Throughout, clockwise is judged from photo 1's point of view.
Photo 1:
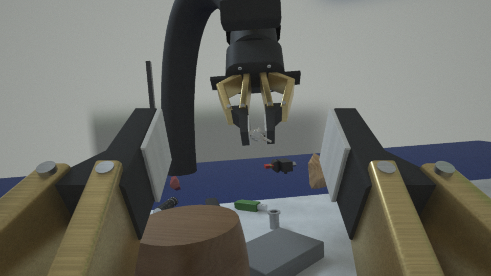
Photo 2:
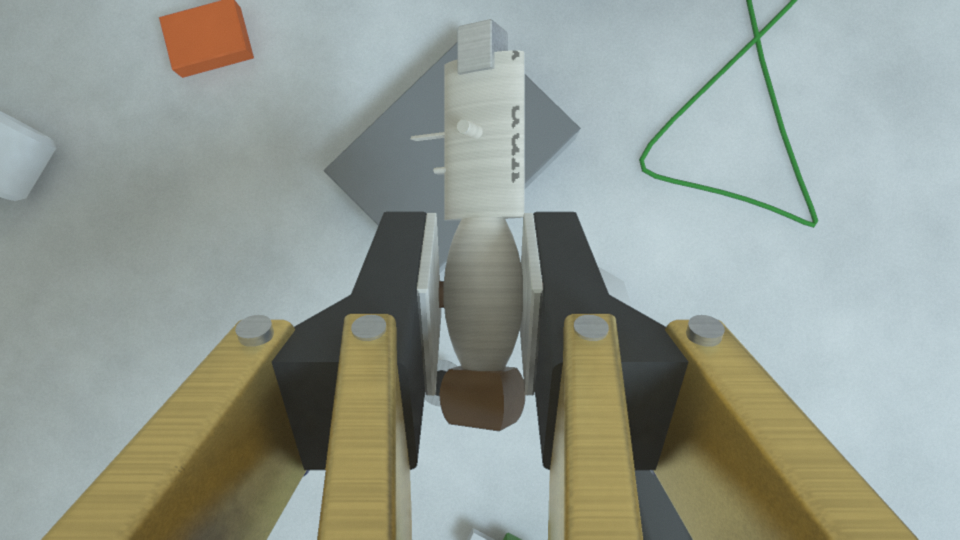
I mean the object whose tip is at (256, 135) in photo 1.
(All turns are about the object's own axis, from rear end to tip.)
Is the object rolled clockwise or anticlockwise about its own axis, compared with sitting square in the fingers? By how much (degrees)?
28° clockwise
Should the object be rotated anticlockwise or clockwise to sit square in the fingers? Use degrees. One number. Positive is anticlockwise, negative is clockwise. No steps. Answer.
28
